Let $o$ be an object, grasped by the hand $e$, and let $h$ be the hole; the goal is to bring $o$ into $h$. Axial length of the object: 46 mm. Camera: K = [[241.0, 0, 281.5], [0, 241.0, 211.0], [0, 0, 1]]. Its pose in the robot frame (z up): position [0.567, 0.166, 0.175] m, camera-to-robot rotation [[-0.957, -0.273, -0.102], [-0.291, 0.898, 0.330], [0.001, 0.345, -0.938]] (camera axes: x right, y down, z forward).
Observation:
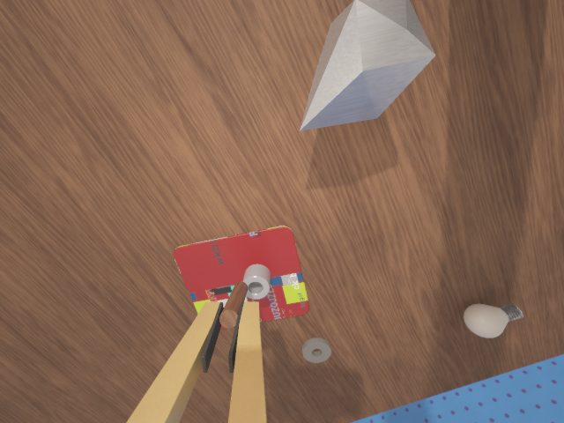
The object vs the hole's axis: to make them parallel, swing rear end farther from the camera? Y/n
yes
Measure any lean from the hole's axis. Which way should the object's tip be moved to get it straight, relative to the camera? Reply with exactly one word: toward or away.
toward
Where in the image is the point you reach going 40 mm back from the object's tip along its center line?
(230, 313)
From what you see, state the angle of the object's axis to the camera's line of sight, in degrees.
22°
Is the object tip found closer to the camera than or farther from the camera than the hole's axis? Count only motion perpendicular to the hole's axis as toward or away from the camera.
closer
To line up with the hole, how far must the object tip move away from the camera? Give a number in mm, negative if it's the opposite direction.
3.2
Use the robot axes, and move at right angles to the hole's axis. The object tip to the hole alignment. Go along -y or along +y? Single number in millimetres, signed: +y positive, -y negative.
2.3
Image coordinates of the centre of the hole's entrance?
(255, 288)
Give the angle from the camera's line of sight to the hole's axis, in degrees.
38°
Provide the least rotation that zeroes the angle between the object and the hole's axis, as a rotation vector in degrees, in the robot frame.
[-17, -4, 0]
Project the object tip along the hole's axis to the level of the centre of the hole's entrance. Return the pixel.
(242, 282)
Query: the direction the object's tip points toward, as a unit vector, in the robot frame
[-0.06, 0.29, -0.95]
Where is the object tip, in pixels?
(240, 288)
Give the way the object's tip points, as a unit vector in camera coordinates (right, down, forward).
[-0.03, -0.05, 1.00]
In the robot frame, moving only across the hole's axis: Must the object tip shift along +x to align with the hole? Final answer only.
no
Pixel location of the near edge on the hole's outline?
(256, 282)
